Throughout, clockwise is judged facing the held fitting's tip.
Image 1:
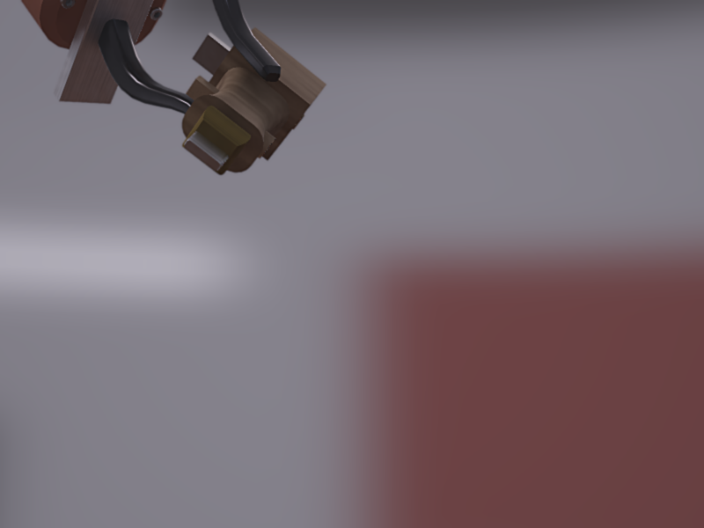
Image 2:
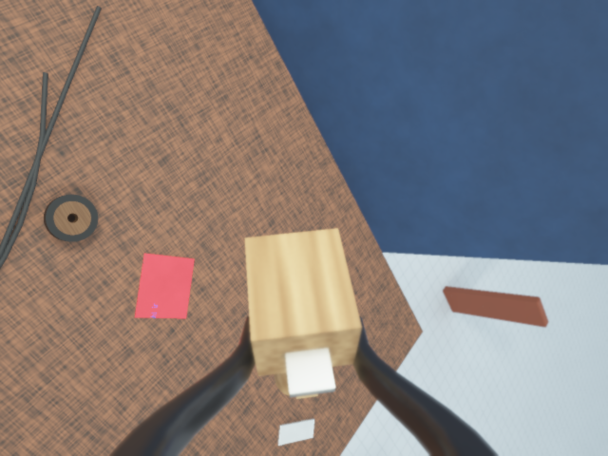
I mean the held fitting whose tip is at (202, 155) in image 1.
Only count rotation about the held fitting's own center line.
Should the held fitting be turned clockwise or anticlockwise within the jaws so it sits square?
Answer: Anticlockwise
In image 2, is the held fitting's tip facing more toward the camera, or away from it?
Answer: Away
